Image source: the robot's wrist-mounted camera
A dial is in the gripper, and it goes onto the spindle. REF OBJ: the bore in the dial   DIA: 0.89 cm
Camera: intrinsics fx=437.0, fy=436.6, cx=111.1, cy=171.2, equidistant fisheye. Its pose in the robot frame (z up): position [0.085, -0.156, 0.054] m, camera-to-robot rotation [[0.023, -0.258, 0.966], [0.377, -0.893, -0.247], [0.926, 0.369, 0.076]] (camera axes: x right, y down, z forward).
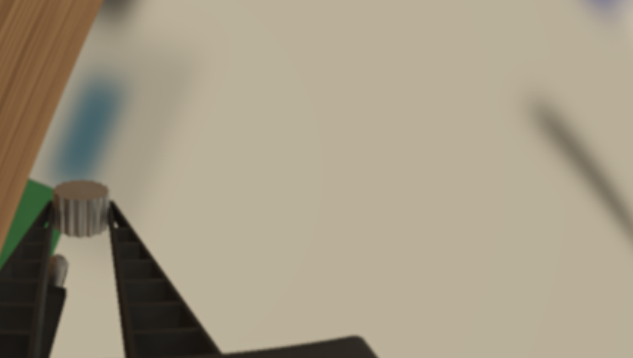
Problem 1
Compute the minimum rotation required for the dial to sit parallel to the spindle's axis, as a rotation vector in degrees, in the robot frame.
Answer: [14, 1, -1]
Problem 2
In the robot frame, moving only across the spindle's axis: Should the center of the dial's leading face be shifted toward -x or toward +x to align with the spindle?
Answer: -x
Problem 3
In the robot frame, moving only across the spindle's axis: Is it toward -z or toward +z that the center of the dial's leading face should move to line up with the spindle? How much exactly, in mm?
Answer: -z, 5.4 mm
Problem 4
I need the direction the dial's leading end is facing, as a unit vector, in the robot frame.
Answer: [0.08, -0.93, 0.35]
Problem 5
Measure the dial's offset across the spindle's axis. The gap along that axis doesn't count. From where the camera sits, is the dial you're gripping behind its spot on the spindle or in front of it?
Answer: Behind
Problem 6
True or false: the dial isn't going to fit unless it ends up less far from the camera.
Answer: True
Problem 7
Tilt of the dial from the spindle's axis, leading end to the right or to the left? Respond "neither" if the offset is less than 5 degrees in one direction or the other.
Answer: Right
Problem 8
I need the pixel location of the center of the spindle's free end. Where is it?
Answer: [59, 257]
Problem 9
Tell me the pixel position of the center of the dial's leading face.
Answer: [81, 225]
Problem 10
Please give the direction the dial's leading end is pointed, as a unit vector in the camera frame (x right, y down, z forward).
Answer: [-0.03, 0.94, 0.33]
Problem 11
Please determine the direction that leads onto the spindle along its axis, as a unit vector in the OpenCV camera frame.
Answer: [-0.27, 0.91, 0.32]
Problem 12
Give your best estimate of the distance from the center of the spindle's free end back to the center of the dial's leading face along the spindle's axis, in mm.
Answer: 13.1 mm
